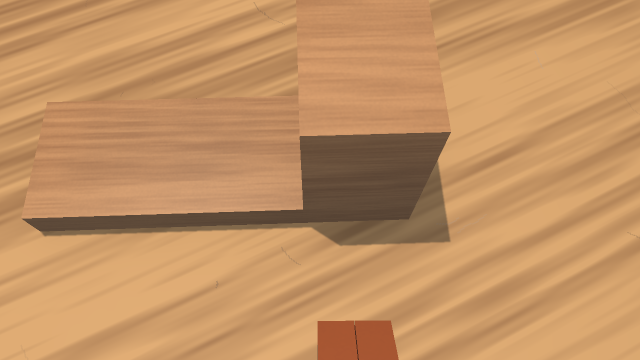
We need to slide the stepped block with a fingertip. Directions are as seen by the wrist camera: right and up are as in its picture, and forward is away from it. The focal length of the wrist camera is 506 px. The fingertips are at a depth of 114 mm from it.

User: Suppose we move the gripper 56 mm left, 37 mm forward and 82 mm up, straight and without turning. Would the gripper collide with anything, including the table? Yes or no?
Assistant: No

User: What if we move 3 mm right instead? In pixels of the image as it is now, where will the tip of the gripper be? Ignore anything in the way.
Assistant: (367, 349)

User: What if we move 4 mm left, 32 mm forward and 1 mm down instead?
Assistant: (333, 315)

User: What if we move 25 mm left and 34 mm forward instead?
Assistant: (258, 309)

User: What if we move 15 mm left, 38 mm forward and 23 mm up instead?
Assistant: (294, 231)
